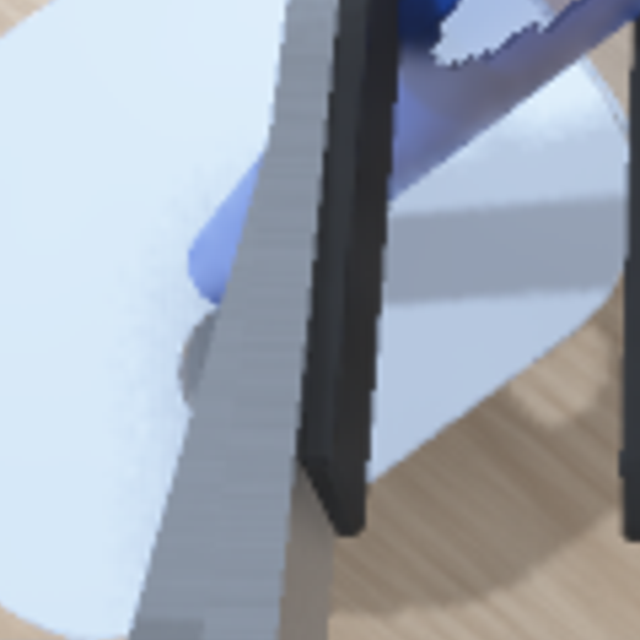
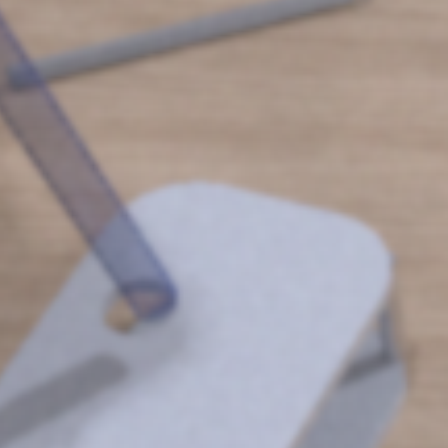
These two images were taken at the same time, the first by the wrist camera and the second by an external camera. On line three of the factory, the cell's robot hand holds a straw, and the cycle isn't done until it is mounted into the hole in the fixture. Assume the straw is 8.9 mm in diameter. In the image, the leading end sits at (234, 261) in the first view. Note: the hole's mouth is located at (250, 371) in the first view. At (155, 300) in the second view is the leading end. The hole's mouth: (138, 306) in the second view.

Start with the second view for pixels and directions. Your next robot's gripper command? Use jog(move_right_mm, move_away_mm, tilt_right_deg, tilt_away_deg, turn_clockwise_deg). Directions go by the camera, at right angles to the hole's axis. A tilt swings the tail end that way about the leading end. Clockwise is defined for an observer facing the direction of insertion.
jog(-3.3, 11.3, 12, 15, 0)
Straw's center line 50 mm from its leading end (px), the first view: (300, 196)
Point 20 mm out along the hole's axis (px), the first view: (213, 398)
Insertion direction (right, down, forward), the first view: [-0.02, 0.05, 1.00]
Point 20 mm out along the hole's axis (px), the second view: (123, 230)
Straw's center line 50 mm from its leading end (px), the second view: (69, 169)
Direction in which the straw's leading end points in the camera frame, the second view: [0.13, 0.55, 0.83]
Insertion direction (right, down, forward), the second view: [0.01, 0.77, 0.64]
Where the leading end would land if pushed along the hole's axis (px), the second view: (164, 345)
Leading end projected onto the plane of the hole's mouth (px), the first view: (255, 252)
